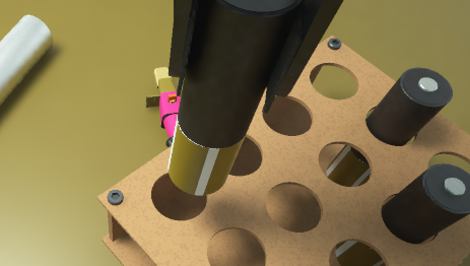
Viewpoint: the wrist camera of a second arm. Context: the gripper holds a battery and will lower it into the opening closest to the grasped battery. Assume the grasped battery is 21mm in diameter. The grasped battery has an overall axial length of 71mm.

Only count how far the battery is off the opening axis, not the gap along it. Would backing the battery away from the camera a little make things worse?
No

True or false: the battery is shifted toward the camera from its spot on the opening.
True

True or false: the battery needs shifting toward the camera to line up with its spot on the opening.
False

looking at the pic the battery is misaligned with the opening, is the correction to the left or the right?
to the left
